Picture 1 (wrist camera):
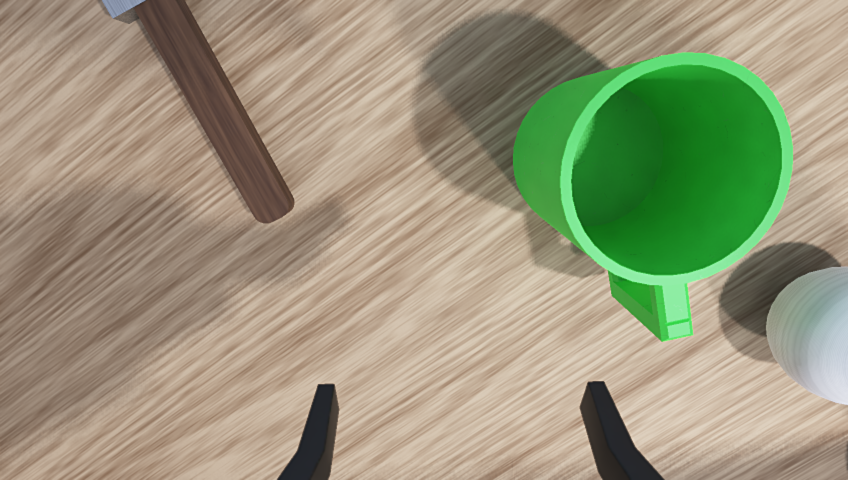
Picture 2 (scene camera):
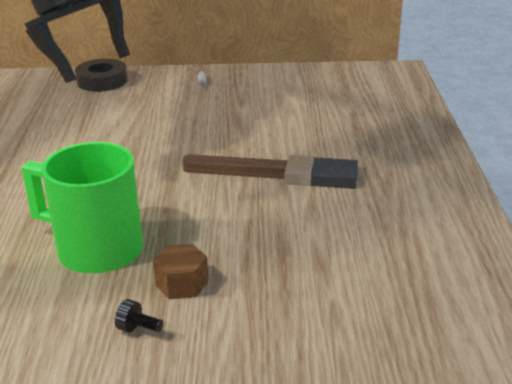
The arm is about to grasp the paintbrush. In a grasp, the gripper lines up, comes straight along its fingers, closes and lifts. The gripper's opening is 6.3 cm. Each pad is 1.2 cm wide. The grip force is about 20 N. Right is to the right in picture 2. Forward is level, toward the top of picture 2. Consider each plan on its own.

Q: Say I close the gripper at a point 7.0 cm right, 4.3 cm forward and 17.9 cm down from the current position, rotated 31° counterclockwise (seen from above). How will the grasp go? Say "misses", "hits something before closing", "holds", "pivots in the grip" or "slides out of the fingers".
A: hits something before closing

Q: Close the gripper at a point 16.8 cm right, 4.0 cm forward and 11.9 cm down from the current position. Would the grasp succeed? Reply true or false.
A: false

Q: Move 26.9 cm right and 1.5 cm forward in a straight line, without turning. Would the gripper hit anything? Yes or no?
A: No

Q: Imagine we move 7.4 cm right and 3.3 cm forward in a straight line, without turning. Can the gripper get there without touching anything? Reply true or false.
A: true

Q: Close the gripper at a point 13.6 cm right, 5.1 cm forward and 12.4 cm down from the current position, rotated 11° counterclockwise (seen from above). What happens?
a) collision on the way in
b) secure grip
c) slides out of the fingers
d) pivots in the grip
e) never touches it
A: b

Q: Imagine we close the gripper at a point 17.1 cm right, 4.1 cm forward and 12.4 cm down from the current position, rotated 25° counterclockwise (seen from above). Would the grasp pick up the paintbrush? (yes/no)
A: yes

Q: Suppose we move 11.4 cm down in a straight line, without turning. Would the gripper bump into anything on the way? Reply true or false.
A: false

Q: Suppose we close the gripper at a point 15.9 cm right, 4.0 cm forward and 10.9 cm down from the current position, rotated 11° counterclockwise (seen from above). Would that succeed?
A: No

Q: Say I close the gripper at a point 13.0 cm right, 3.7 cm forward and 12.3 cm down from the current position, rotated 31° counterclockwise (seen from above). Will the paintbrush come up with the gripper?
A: Yes

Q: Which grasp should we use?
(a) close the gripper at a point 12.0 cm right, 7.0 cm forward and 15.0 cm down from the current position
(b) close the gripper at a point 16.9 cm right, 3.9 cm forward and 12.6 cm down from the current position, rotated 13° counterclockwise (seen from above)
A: (b)

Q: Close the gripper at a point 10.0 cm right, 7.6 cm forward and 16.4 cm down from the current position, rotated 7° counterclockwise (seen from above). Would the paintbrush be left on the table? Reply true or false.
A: true

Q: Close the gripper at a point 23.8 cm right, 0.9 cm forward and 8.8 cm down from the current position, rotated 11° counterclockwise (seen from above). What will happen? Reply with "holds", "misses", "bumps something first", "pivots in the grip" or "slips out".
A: misses
